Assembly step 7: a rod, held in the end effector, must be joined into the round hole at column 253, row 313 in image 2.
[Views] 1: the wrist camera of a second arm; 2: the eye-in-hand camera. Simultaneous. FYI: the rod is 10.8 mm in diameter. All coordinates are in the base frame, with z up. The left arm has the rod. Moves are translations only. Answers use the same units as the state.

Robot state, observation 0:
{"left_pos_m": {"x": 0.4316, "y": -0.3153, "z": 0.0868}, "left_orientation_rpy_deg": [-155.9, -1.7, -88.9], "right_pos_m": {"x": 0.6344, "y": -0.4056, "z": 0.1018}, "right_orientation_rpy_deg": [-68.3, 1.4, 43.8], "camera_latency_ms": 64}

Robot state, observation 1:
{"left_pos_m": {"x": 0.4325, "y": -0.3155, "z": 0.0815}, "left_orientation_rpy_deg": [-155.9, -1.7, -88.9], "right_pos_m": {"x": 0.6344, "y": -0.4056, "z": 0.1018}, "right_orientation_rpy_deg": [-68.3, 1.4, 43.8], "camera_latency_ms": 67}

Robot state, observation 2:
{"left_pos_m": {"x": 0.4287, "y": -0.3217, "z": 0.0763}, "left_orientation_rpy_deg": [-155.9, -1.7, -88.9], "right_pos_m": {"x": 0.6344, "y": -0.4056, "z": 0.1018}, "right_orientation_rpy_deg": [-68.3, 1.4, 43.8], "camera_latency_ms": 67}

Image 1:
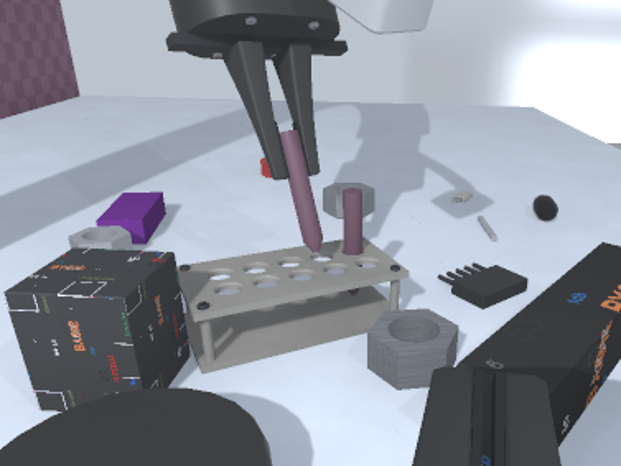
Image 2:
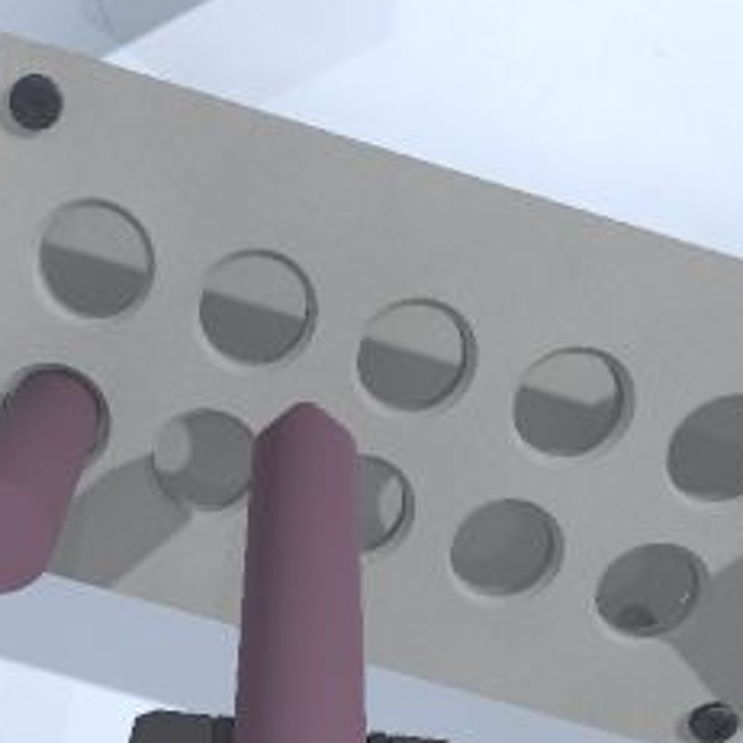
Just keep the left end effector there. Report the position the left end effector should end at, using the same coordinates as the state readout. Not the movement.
{"x": 0.4287, "y": -0.3217, "z": 0.0763}
